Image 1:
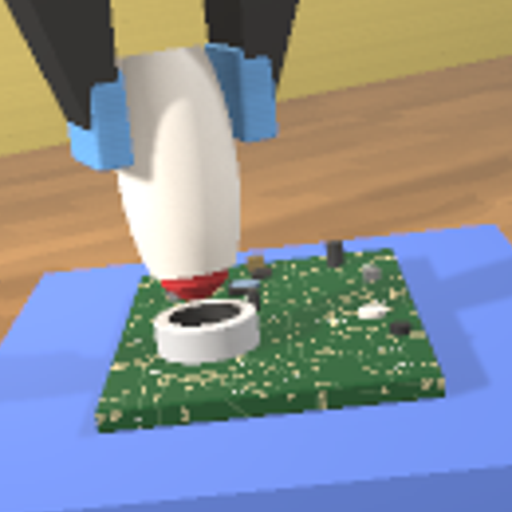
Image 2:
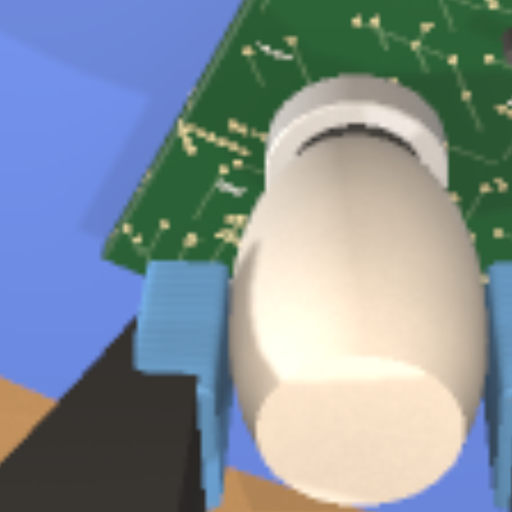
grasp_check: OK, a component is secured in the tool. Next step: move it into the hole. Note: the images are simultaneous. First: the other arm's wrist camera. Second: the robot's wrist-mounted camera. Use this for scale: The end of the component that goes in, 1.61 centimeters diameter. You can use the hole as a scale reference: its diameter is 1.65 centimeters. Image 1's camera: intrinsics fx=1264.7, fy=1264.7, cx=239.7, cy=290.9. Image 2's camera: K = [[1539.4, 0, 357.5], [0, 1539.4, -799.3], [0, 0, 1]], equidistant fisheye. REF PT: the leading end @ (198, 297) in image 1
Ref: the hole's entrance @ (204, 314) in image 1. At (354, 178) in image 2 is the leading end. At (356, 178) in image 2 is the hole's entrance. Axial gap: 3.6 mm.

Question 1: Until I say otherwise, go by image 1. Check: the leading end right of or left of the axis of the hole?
Left

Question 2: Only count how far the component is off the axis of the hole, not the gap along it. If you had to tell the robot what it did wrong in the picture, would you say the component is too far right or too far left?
I'd say it's too far left.

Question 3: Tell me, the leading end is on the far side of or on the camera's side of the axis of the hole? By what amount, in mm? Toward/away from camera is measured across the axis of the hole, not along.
Far side, 2 mm

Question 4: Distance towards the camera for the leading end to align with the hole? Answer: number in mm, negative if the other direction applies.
2

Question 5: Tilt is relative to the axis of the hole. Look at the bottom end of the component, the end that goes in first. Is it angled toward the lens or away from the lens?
toward

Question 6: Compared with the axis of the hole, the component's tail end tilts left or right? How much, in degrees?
Left, 1°
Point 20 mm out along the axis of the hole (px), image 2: (356, 262)
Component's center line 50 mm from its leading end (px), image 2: (359, 390)
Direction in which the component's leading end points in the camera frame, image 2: [-0.01, 0.15, 0.99]
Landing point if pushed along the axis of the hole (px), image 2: (354, 163)
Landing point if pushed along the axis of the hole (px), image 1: (200, 312)
